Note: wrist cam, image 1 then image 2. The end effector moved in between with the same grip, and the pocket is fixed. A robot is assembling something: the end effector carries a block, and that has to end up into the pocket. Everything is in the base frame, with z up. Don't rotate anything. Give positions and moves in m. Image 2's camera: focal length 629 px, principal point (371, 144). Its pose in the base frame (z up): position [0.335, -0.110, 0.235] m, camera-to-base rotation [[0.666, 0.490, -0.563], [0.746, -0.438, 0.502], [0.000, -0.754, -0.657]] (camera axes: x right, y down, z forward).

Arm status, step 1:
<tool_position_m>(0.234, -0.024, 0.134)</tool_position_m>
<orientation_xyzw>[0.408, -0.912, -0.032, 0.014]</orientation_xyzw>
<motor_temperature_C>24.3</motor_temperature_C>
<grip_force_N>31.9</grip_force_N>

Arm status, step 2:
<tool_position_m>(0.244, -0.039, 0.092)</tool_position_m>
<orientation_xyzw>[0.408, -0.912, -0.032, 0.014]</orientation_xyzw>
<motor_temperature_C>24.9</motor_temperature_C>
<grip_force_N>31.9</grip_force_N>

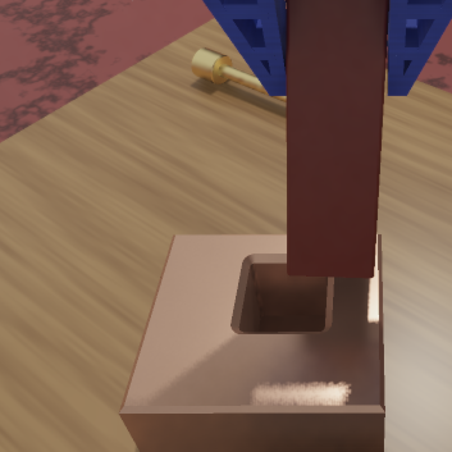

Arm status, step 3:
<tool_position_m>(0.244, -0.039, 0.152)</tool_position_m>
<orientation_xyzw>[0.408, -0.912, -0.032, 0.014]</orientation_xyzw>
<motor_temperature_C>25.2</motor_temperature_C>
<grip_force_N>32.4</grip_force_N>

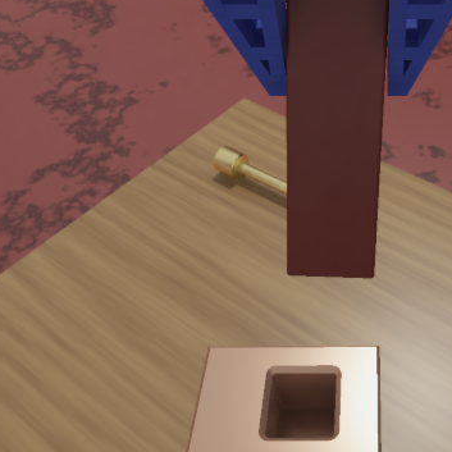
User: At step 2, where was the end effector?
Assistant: (0.244, -0.039, 0.092)

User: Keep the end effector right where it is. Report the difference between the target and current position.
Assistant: (0.000, 0.000, 0.000)
